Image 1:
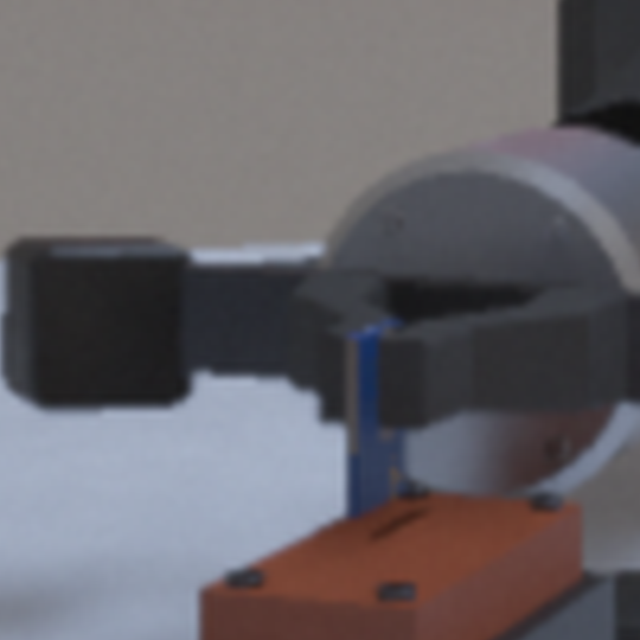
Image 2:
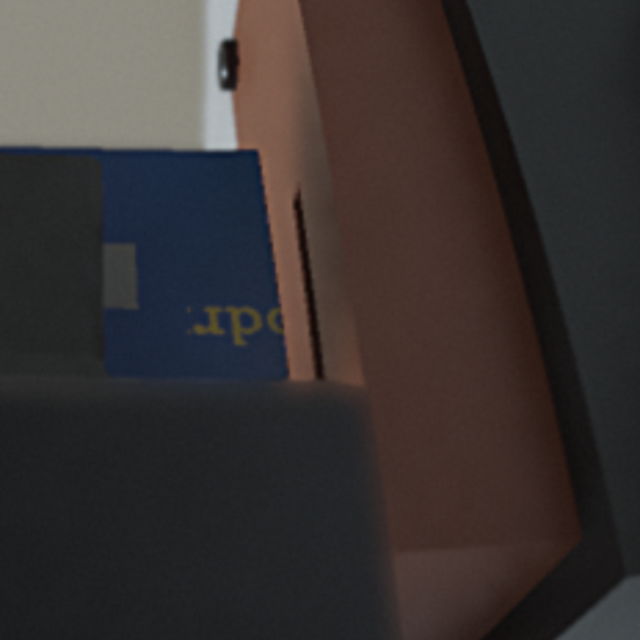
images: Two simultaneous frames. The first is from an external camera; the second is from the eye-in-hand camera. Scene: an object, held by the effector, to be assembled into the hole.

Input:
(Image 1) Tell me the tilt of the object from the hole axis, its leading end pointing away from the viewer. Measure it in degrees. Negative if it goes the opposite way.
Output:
-1
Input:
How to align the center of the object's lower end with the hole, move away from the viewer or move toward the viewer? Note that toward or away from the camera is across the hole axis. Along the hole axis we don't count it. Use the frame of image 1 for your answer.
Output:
away
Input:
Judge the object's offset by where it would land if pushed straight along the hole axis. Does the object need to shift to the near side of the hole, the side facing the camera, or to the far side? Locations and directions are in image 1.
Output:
far
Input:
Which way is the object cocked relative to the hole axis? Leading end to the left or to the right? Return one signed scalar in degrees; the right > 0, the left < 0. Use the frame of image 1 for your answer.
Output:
0
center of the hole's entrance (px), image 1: (397,524)
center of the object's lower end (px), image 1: (375,505)
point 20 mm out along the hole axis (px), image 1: (398,414)
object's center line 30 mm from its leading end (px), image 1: (375,339)
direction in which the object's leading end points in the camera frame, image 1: [-0.03, 0.99, 0.15]
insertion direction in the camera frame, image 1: [-0.04, 0.99, 0.16]
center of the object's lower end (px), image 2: (272,263)
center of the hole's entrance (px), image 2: (310,305)
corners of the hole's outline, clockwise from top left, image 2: (297,181), (330,427), (322,444), (292,202)
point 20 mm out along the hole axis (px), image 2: (73,303)
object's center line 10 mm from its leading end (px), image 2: (152,262)
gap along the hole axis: 3.6 mm
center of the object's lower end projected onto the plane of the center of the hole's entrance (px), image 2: (315,263)
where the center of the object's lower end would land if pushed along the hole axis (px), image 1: (375,525)
